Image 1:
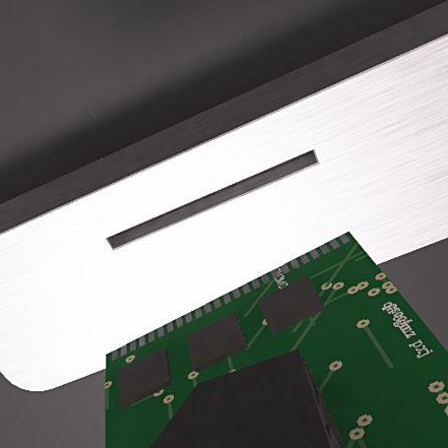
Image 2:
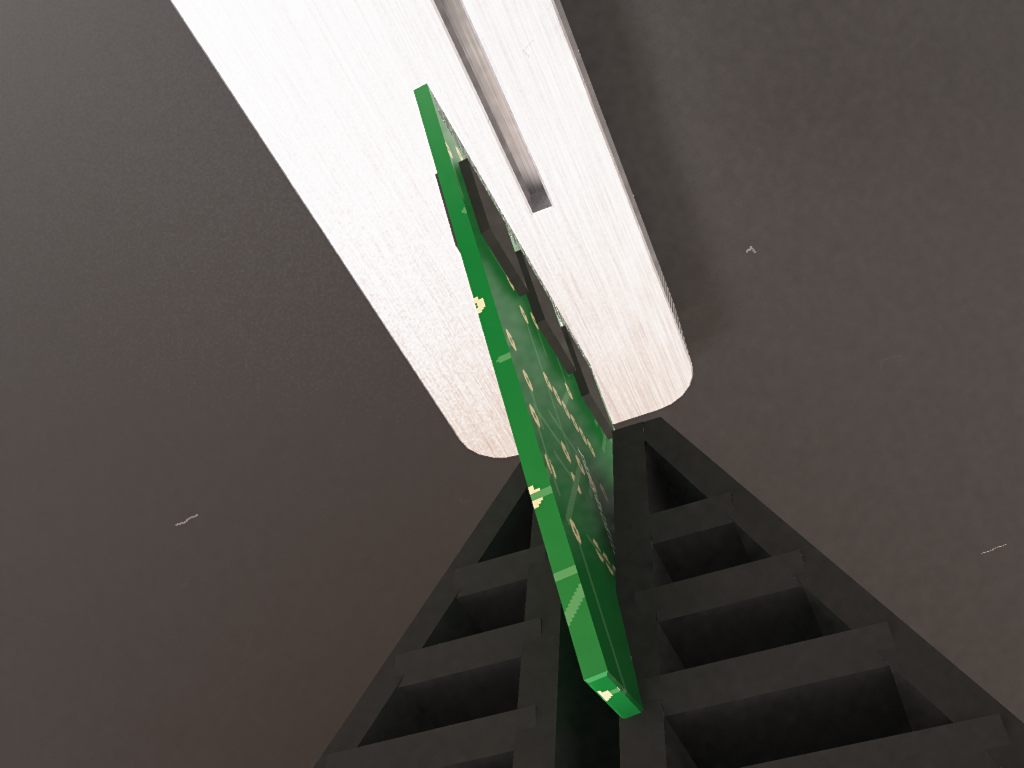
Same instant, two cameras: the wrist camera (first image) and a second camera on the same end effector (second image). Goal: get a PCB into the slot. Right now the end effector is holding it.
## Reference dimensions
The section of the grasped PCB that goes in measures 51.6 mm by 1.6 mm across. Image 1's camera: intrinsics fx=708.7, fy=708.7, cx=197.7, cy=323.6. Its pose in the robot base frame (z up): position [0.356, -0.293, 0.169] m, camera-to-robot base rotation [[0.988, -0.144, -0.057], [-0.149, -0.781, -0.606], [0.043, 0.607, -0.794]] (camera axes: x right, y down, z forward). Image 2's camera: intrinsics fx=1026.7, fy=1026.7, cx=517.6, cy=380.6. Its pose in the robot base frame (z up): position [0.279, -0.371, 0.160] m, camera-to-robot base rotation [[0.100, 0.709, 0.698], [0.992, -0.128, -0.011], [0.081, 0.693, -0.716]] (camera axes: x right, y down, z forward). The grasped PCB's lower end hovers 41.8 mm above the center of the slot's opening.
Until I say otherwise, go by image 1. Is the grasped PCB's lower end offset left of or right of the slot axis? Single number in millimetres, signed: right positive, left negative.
+1.0

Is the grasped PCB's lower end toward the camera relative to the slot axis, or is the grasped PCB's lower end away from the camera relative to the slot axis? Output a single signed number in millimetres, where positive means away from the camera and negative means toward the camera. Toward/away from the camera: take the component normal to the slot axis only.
-1.8

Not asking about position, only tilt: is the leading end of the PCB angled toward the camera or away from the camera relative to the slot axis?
Away

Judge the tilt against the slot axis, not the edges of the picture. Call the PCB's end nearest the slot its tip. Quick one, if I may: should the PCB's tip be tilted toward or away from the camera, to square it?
Toward

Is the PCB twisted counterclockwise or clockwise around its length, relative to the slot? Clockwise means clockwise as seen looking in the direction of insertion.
Counterclockwise

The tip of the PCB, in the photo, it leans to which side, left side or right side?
left

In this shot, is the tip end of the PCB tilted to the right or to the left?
It's tilted to the left.
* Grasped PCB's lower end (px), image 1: (225, 296)
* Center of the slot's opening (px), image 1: (209, 202)
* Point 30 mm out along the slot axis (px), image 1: (217, 271)
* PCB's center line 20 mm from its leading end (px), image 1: (243, 350)
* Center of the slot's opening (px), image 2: (480, 75)
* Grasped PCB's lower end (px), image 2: (515, 247)
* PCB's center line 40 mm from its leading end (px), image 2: (607, 517)
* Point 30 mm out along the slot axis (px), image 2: (493, 187)
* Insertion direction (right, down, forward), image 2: [-0.08, -0.69, 0.72]
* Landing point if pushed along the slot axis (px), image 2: (493, 80)
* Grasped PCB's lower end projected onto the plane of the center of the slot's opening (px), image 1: (212, 194)

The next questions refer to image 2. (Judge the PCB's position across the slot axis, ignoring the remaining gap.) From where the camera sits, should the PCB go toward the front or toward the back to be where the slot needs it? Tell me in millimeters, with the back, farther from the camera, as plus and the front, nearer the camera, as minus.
-1.0 mm

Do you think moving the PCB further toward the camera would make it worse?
No
